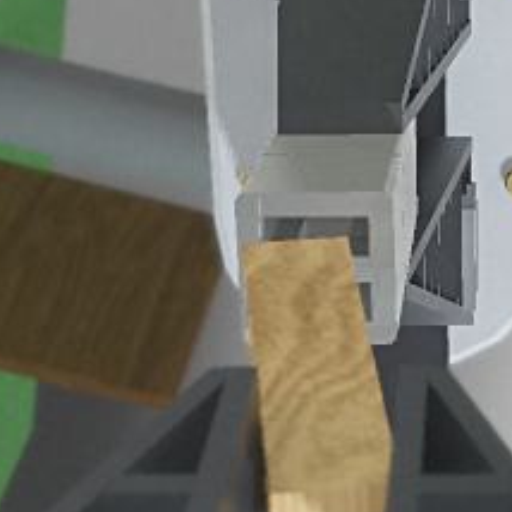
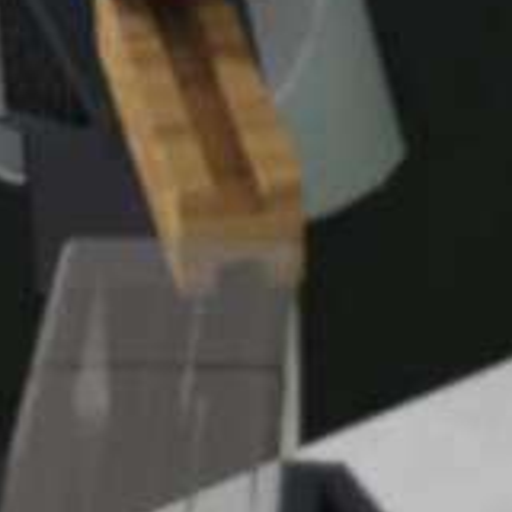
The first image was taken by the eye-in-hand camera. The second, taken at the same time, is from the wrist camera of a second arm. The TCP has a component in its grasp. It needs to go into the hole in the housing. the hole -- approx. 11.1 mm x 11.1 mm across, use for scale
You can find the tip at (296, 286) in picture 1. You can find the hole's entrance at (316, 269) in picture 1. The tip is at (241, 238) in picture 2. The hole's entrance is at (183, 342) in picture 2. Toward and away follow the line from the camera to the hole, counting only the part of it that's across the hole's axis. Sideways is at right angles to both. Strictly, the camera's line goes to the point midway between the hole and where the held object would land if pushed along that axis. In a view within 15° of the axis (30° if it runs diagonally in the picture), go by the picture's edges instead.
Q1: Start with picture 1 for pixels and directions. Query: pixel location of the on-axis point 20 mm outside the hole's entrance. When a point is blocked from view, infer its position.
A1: (296, 328)
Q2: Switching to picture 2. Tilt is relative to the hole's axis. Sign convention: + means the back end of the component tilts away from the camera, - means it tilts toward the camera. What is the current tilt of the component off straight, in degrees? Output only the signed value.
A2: -8
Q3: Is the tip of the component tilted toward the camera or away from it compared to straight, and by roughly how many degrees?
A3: Away from the camera, 8°
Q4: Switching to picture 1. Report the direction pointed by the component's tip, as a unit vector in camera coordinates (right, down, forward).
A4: [-0.16, -0.60, 0.79]
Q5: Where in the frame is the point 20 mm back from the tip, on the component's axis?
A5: (316, 406)
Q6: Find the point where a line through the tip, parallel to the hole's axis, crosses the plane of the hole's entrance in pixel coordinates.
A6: (314, 238)
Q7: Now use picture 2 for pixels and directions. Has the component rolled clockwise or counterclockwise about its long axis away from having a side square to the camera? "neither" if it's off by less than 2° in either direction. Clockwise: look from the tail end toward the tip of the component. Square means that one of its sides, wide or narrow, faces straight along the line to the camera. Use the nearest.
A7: Counterclockwise
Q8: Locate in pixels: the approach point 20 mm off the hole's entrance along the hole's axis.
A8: (201, 223)
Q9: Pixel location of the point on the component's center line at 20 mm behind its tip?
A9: (190, 102)
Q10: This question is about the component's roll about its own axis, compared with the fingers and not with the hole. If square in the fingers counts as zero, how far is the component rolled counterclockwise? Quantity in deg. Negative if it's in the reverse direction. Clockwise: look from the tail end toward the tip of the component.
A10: -1
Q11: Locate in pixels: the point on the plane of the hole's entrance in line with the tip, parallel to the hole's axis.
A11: (229, 344)
